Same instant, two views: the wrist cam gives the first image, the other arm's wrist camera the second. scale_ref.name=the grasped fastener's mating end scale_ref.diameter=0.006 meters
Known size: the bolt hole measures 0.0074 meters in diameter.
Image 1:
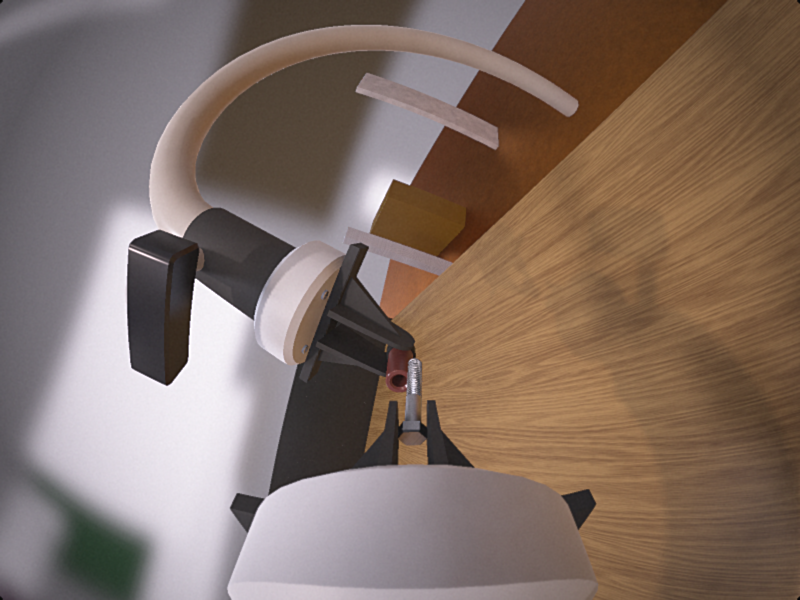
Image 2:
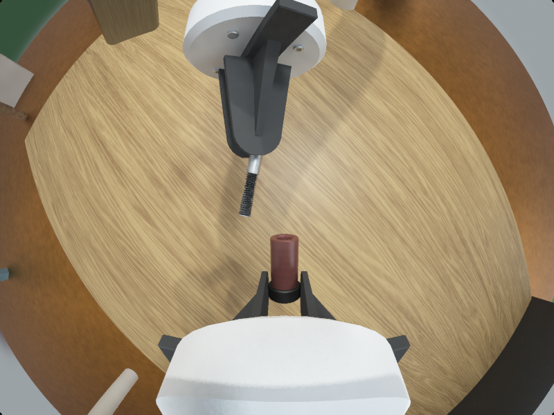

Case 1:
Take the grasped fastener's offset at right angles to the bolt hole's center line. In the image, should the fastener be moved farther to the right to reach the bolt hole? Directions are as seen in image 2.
Yes

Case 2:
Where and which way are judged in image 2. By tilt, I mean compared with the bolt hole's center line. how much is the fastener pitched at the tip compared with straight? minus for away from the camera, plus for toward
+1.8°

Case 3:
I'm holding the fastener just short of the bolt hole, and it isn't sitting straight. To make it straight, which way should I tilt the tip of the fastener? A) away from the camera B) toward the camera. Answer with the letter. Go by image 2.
A

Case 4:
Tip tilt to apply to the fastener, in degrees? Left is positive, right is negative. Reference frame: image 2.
-12.2°

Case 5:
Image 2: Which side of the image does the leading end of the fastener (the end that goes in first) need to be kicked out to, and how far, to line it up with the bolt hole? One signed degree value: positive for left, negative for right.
-12.2°

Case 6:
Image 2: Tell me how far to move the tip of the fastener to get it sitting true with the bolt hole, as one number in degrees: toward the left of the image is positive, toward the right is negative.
-12.2°
